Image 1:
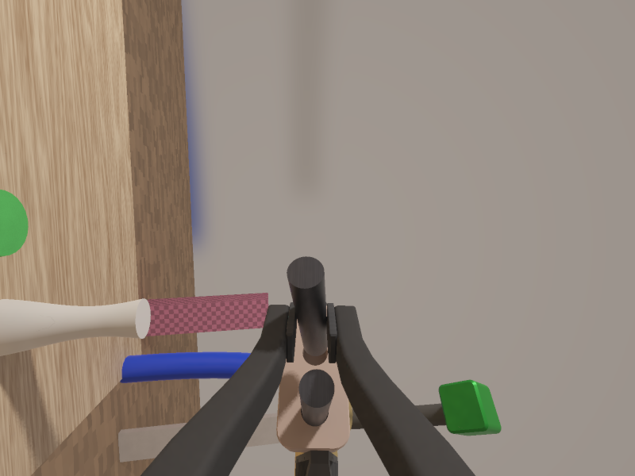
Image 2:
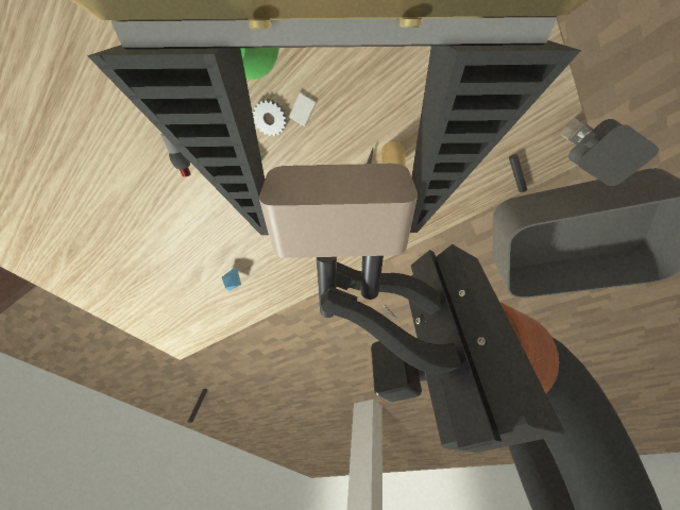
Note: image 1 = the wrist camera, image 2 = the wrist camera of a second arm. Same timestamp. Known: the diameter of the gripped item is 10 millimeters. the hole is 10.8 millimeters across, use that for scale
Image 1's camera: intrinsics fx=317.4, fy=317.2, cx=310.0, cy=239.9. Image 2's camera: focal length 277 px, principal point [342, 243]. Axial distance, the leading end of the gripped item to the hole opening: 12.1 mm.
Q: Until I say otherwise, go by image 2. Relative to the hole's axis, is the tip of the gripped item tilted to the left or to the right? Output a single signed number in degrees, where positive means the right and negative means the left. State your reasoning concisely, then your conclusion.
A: Tip at [326, 254]
20 mm back along its center line: [327, 279]
If it were straight, that would be at [328, 281]
The difference has a component of 1.2 px to the left
At about 1.91 px/mm, that's 1.2 / 1.91 = 0.6 mm
Its rear end leans asin(0.6 / 20) = 2° that way, so its tip points to the right
Final answer: 2
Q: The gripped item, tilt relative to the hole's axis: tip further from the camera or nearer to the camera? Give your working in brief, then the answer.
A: Tip at [326, 254]
20 mm back along its center line: [327, 279]
If it were straight, that would be at [328, 281]
The difference has a component of 2.0 px further from the camera
At about 1.5 px/mm, that's 2.0 / 1.5 = 1.3 mm
Its rear end leans asin(1.3 / 20) = 4° that way, so its tip points nearer to the camera
Final answer: Nearer
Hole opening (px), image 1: [315, 352]
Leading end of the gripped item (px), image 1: [315, 343]
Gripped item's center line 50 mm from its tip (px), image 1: [306, 278]
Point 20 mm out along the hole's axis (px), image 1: [315, 336]
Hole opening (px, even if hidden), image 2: [324, 235]
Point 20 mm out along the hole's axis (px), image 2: [327, 265]
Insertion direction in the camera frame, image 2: [-0.01, -0.72, -0.70]
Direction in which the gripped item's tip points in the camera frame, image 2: [0.02, -0.67, -0.74]
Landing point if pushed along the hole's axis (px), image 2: [324, 235]
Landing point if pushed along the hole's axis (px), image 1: [315, 352]
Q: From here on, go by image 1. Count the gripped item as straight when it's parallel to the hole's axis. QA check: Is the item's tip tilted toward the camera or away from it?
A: The tip is tilted 2° toward the camera.
